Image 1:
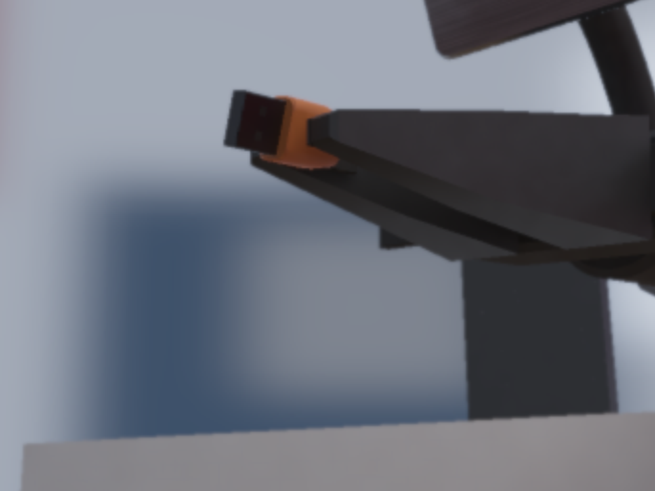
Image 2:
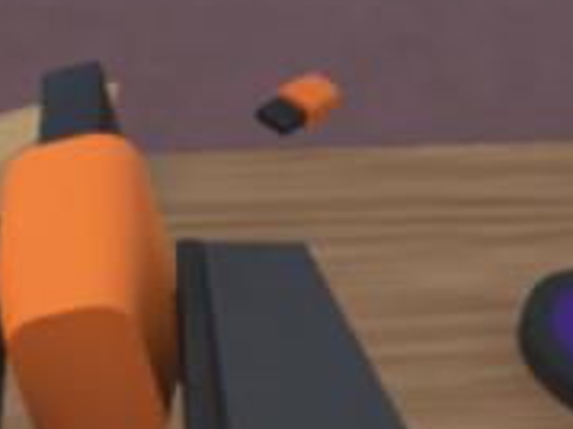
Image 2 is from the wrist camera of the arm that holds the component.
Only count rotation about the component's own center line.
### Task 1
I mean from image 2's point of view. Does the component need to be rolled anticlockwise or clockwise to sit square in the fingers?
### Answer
clockwise

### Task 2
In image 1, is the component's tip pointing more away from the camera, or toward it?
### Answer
toward

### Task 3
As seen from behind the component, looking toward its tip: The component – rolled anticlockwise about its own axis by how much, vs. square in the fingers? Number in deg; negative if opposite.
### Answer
15

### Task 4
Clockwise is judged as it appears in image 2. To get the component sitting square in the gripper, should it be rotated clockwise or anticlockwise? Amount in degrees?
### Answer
clockwise, 15°
